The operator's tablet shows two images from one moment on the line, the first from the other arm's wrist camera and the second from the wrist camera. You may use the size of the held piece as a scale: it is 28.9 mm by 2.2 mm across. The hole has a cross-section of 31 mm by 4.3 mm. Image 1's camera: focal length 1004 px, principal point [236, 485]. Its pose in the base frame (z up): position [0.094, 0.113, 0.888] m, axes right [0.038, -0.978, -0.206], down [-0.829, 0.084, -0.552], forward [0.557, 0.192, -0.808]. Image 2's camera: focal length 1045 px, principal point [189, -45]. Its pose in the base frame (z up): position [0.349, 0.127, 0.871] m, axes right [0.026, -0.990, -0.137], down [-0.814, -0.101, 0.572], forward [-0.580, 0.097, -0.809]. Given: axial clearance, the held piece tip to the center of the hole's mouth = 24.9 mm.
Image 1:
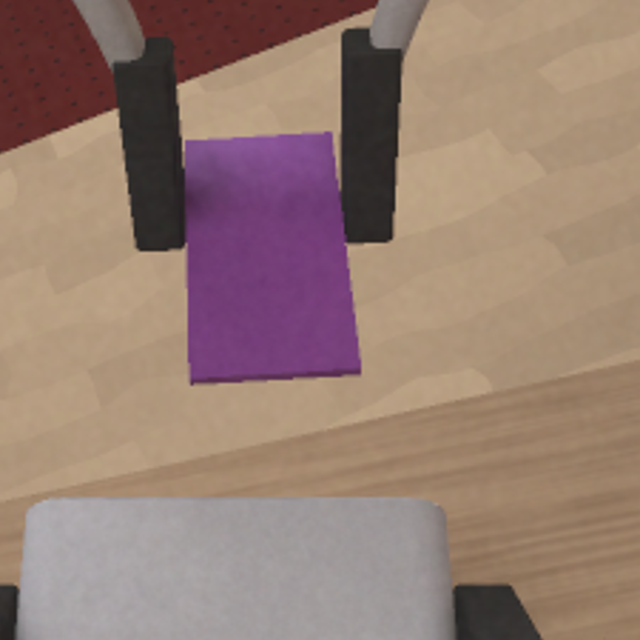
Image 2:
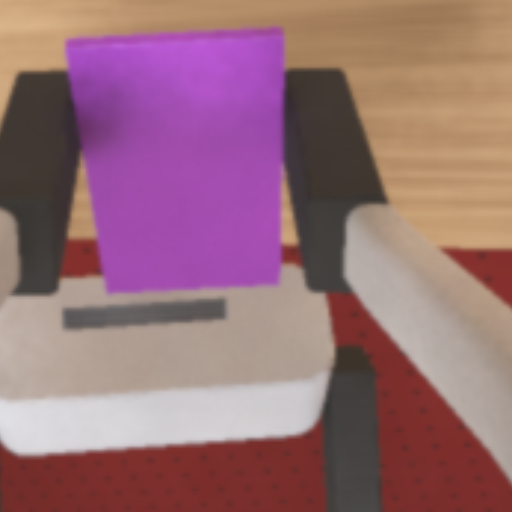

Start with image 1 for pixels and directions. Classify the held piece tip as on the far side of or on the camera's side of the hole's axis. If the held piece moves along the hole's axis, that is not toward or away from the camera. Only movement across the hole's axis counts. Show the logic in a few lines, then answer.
Image 1: tip at [275, 377], hole at [224, 532]
Image 2: tip at [193, 284], hole at [145, 313]
Let g be the gap along the axis, d the offset away from image 1's camera, and s the offset to the right in image 1
s ≈ 8.5 mm
In image 1 it looks 25.9 mm out along the axis: 0.93 g - 0.36 d + 0.01 s = 25.9
In image 2 it looks 4.0 mm out along the axis: 0.43 g + 0.9 d - 0.03 s = 4.0
Solving: g = 25.0 mm, d = -7.2 mm
Final answer: Camera's side

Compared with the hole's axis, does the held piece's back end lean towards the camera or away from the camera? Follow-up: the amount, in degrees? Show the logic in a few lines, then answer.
Tip at [275, 377]
50 mm back along its center line: [259, 166]
If it were straight, that would be at [271, 143]
The difference has a component of 20.9 px away from the camera
At about 3.71 px/mm, that's 20.9 / 3.71 = 5.6 mm
Its back end leans asin(5.6 / 50) = 6° that way, so its tip points towards the camera
Final answer: 6° away

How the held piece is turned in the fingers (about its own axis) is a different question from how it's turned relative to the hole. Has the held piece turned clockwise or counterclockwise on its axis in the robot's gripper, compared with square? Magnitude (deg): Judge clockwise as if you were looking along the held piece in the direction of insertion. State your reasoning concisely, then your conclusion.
Across its tip, its midline runs from [189, 382] to [361, 372]
Square in the fingers, that would run from [189, 382] to [361, 371]
So it's rolled about 1° counterclockwise
Final answer: 1° counterclockwise

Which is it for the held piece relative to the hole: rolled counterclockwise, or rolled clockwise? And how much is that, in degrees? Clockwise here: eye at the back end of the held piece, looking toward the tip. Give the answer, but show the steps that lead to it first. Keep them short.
Across its tip, its midline runs from [189, 382] to [361, 372]
Matched to the hole, that would run from [189, 380] to [361, 374]
So it's rolled about 2° clockwise
Final answer: 2° clockwise
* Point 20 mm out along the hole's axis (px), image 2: [141, 262]
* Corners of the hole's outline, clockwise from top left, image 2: [62, 308], [226, 297], [228, 319], [62, 330]
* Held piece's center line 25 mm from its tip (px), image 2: [186, 190]
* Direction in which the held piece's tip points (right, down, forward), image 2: [0.05, 0.77, 0.64]
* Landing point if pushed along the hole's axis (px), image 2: [192, 348]
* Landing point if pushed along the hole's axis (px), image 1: [277, 515]
